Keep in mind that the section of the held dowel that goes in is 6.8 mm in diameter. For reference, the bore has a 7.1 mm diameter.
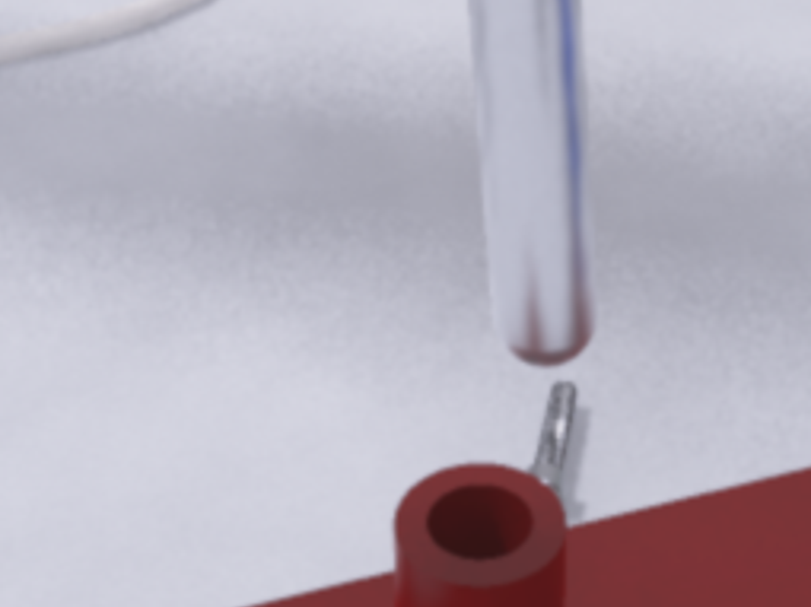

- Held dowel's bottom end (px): (548, 354)
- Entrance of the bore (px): (480, 521)
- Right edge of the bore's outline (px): (533, 521)
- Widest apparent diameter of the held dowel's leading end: 48 px
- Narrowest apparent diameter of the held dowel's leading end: 31 px
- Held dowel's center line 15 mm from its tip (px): (535, 158)
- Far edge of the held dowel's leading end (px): (547, 339)
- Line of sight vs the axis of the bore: 49°
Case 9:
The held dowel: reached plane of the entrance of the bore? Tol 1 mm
No
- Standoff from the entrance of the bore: 10.9 mm
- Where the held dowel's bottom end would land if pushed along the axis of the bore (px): (545, 490)
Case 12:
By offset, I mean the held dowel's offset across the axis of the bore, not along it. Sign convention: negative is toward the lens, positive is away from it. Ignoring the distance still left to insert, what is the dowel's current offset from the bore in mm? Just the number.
3.0
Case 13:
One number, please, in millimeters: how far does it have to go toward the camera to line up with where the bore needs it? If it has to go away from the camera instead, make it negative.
+3.0 mm
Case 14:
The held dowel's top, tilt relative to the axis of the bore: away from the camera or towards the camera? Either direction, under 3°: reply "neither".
neither
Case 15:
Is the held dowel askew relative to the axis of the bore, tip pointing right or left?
Right
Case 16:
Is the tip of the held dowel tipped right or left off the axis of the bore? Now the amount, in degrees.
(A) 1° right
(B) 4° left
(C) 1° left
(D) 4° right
D
